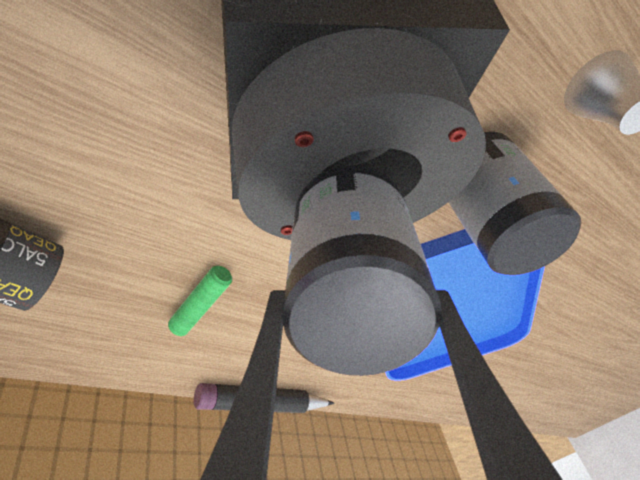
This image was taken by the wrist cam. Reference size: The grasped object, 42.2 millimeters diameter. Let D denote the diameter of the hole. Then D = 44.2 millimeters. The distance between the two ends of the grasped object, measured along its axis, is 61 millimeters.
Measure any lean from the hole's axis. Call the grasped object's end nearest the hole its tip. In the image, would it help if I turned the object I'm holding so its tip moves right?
No

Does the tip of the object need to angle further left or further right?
Further left

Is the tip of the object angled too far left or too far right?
Too far right

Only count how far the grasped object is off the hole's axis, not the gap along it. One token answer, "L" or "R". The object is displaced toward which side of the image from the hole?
L

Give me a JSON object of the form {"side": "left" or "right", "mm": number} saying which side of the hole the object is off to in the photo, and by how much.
{"side": "left", "mm": 8.7}

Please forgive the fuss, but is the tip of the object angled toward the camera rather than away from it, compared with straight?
No

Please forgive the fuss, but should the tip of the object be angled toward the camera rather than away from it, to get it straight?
Yes

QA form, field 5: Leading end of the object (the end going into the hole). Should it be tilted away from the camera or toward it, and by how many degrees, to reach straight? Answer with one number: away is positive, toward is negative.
-32.8°
